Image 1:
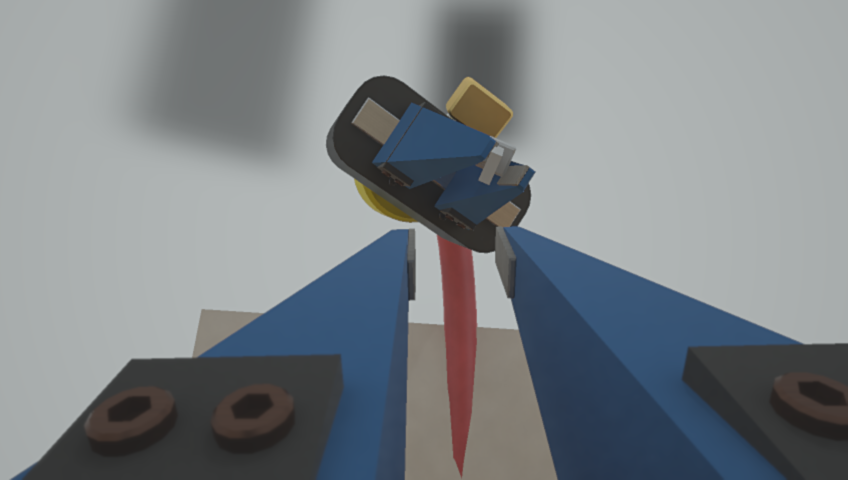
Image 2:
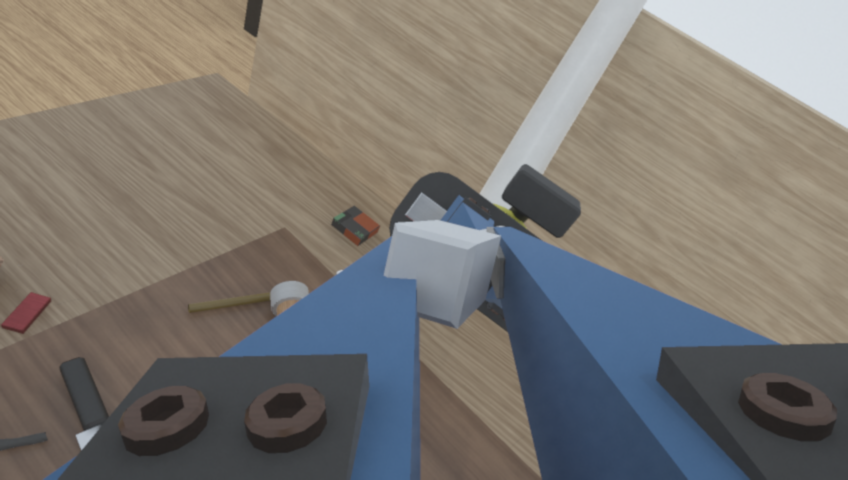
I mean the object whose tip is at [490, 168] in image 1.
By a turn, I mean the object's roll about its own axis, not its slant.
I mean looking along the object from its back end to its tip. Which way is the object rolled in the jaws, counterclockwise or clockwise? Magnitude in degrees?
clockwise, 14 degrees
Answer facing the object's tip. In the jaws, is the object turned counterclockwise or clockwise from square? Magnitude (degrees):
counterclockwise, 14 degrees
